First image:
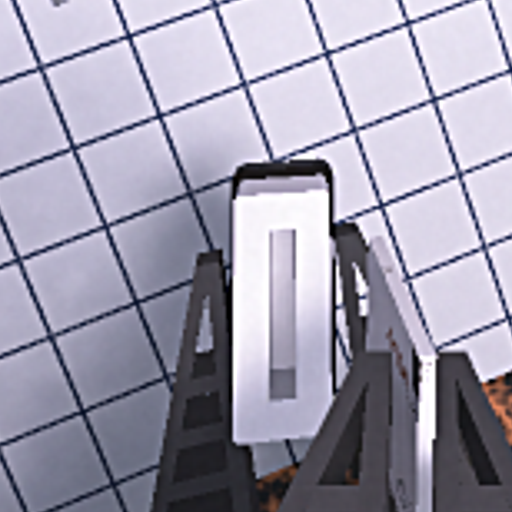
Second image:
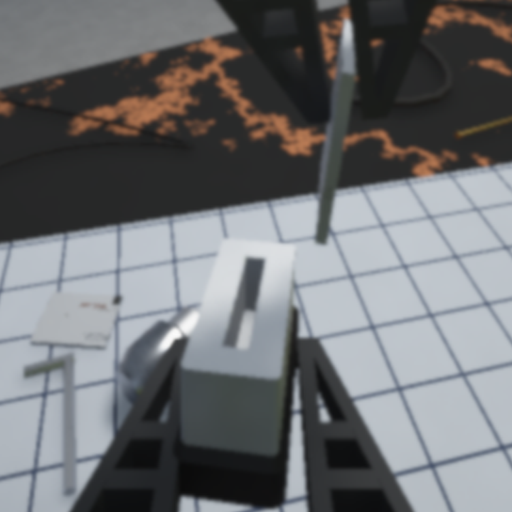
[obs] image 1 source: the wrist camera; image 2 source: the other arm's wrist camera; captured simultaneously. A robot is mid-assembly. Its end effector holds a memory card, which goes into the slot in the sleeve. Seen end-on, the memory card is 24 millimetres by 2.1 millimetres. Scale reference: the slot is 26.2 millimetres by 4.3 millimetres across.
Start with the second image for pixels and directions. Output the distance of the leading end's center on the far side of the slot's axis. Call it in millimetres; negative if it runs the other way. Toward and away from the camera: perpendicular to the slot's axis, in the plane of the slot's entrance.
3.5
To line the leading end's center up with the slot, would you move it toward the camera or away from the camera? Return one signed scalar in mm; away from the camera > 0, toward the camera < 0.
-3.5
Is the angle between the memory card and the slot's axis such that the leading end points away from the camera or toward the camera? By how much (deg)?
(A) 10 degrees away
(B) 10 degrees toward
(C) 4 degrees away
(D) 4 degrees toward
A
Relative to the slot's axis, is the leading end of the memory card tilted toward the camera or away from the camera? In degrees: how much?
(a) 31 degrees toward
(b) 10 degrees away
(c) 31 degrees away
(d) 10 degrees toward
b
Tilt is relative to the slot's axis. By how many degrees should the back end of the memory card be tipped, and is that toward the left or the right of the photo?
5°, toward the left.
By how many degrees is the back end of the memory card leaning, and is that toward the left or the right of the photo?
5°, toward the right.
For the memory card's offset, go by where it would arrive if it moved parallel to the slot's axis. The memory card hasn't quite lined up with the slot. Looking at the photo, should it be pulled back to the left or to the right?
It should be pulled back to the left.
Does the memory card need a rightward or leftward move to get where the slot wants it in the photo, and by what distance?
Leftward, 13.8 mm
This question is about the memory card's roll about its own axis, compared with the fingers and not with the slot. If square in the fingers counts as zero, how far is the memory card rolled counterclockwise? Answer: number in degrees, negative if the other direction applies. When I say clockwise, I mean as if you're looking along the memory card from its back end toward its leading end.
-1
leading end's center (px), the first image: [373, 316]
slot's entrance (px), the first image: [282, 314]
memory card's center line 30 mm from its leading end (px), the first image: [422, 451]
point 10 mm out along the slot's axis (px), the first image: [281, 336]
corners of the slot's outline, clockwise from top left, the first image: [269, 231], [295, 229], [296, 399], [269, 401]
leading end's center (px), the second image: [323, 200]
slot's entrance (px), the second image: [247, 296]
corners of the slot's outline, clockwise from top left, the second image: [245, 255], [266, 257], [248, 348], [222, 345]
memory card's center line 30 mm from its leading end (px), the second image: [347, 54]
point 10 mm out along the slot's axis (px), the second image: [247, 247]
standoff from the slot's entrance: 18.3 mm
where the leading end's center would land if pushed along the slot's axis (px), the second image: [319, 289]
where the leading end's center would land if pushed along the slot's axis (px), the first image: [363, 279]
